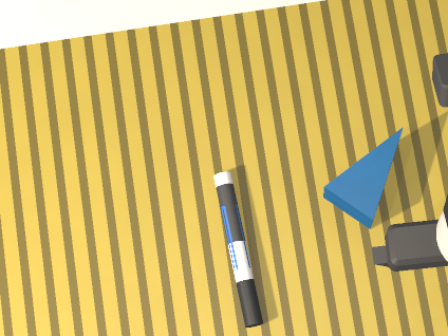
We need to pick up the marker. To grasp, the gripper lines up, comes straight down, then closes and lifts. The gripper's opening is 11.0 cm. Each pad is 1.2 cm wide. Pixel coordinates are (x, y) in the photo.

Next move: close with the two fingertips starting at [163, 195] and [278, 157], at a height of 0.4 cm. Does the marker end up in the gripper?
Yes
